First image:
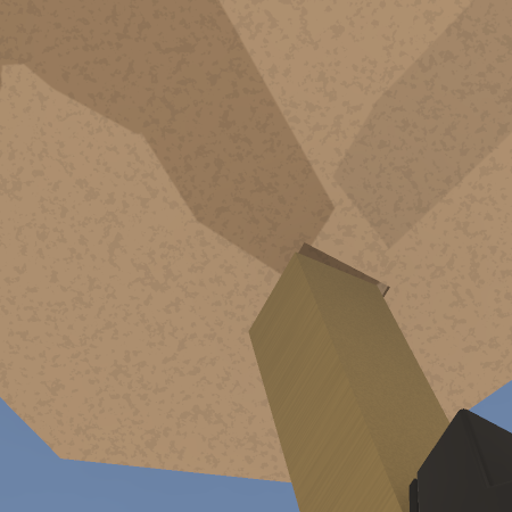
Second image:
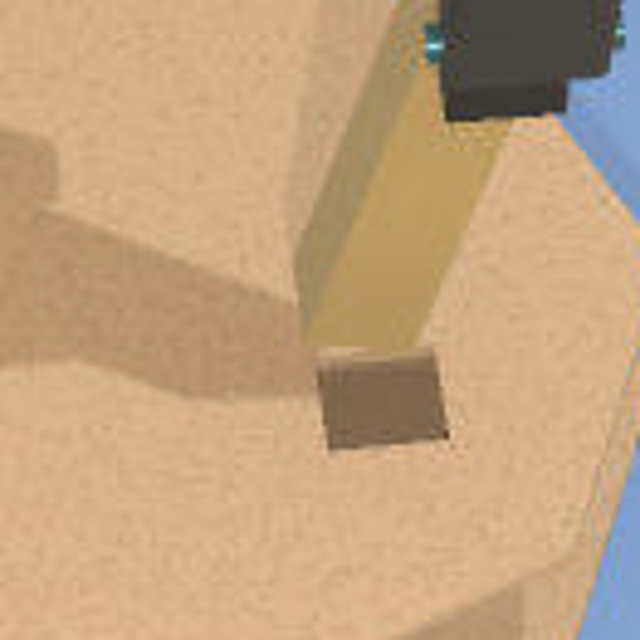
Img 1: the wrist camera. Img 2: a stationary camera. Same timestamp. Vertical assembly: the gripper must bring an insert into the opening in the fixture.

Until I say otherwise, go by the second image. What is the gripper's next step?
Tilt the insert's tail end 16.4° left and 3.5° closer to the camera, pivoting on its tip. Move the insert 3.4 mm right and 3.5 mm closer to the camera. Then push it straight in.
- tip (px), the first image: (313, 308)
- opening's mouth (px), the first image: (324, 304)
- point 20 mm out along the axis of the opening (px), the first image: (315, 365)
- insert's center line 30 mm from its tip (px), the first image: (367, 442)
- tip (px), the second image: (351, 306)
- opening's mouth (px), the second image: (381, 397)
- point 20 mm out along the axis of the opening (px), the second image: (381, 289)
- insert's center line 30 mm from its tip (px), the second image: (426, 131)
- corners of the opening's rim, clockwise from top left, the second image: (313, 356), (434, 344), (449, 439), (327, 452)
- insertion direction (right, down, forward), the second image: [-0.05, 0.67, 0.74]
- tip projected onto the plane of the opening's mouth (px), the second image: (352, 374)
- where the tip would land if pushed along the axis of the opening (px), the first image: (319, 273)
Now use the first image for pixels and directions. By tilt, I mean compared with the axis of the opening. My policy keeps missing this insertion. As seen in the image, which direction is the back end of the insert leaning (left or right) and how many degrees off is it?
Right, 16.2 degrees
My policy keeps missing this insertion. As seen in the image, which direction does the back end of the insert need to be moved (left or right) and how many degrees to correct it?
Left, 16.2 degrees
